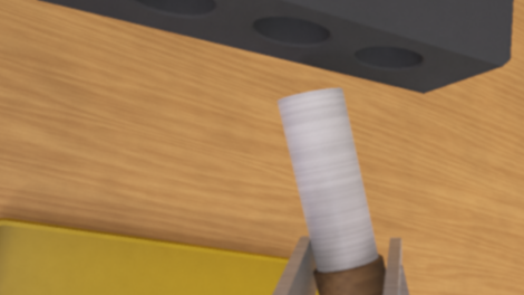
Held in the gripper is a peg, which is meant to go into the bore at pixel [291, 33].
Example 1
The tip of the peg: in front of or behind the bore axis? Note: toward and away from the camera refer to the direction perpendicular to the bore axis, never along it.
Behind

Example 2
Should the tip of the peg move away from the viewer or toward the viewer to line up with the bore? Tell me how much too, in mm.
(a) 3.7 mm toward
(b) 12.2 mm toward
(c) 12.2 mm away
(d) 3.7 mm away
b

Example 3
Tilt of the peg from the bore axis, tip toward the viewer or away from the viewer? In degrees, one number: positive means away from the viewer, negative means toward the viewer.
-9

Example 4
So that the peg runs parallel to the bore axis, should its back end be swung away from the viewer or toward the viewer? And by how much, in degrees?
Toward, 9°

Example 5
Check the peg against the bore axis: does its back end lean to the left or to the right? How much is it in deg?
Right, 16°

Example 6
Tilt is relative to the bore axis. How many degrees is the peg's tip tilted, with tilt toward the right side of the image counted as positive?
-16°

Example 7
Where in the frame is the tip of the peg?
(310, 95)

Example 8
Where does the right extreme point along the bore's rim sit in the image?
(330, 37)

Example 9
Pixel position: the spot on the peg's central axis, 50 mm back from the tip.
(349, 267)

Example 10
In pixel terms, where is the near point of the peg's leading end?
(312, 91)

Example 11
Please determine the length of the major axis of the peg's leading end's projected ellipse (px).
66 px

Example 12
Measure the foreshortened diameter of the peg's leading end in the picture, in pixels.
6 px

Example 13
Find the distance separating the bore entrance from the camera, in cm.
16.6 cm

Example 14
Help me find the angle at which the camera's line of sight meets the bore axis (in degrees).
70°

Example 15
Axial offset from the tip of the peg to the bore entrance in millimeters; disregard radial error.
12.2 mm

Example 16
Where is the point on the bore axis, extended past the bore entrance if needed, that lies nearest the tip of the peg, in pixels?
(289, 80)

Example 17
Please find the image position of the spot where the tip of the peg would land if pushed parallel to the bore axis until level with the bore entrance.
(312, 51)

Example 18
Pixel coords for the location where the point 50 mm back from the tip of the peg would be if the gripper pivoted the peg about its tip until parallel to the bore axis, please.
(301, 275)
